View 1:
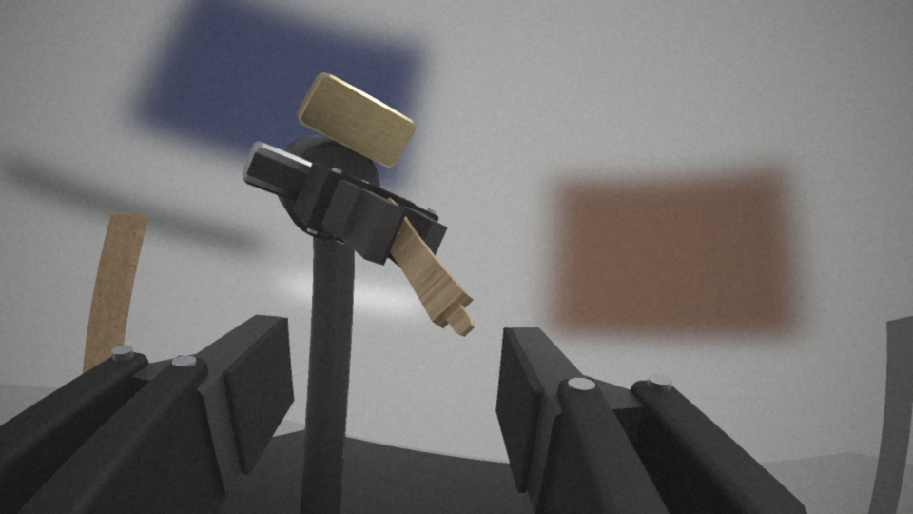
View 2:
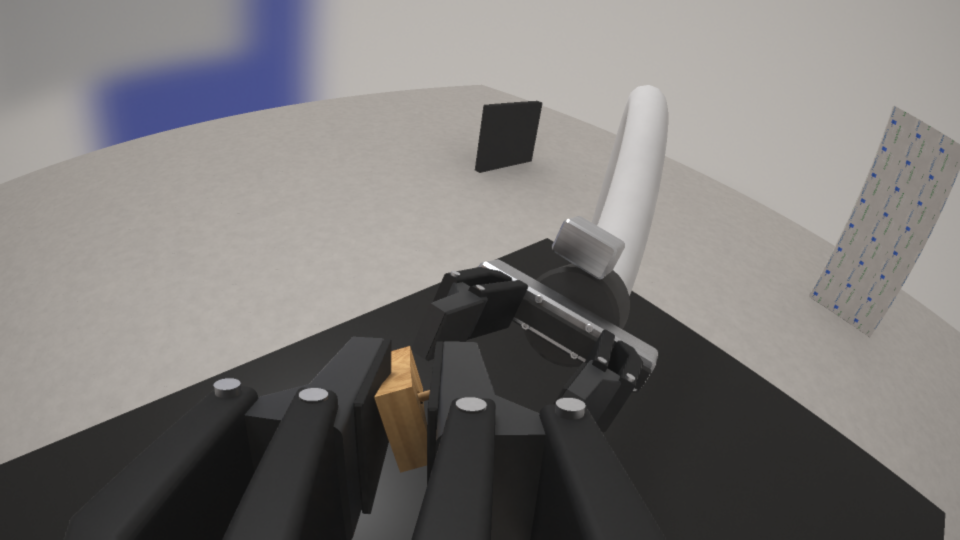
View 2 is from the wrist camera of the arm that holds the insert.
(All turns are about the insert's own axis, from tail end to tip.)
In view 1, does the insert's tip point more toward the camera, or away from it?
toward
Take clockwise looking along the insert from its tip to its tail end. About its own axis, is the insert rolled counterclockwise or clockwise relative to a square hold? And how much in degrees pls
clockwise, 18 degrees
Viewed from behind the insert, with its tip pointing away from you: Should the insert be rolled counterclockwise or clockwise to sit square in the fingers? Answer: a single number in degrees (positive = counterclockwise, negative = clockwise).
-18
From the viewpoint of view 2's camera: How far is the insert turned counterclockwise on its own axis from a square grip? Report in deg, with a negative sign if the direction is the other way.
18
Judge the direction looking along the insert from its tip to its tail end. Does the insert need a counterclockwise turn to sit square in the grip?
yes
